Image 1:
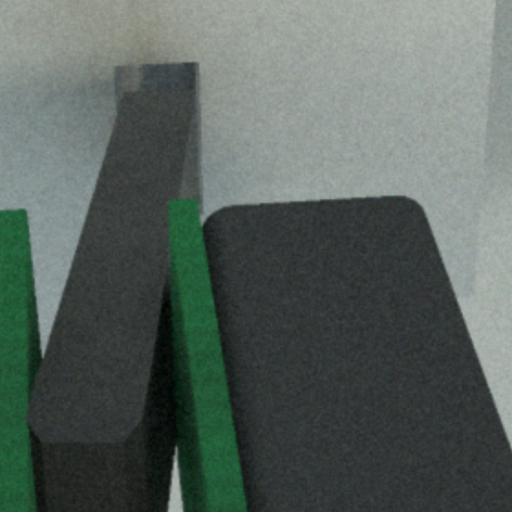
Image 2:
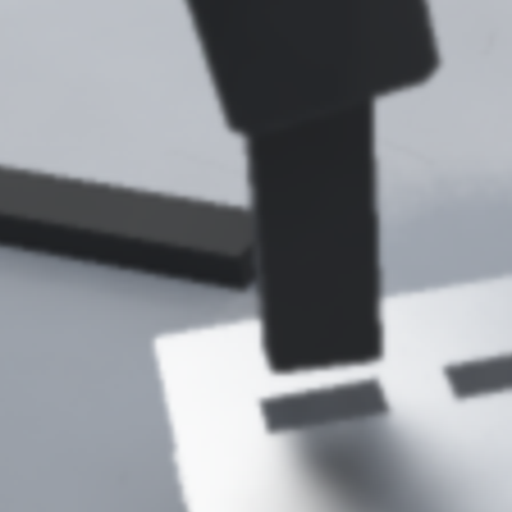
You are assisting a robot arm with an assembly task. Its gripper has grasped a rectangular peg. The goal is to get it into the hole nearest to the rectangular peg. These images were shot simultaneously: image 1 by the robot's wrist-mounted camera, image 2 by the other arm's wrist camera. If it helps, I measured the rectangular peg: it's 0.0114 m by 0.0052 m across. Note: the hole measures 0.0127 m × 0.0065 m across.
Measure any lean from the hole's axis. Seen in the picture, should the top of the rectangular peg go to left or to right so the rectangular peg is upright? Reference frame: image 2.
left
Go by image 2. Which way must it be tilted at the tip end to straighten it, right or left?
right
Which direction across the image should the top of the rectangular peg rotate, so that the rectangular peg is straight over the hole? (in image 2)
Left
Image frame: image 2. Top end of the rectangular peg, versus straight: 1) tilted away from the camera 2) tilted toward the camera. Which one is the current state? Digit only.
1
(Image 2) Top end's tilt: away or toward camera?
away
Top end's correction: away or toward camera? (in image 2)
toward
